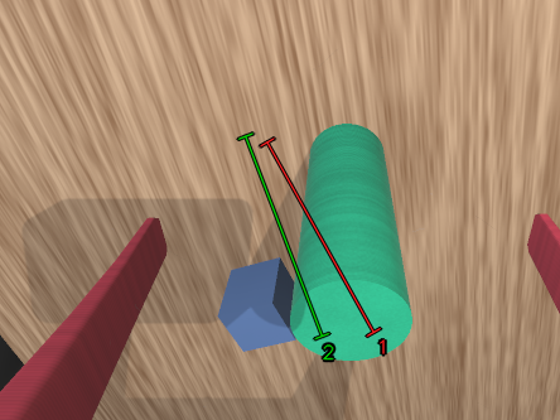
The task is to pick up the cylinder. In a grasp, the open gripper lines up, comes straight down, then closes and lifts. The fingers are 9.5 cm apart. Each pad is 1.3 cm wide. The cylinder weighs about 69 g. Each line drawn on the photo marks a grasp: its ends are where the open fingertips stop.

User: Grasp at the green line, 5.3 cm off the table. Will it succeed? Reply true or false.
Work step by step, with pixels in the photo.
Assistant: Open fingertips: (245, 136) and (322, 336)
Way in: clear.
The fingers overlap it by 3.2 cm from their tips.
They meet a corner or a slope.
That's too steep for friction to hold.
Answer: false
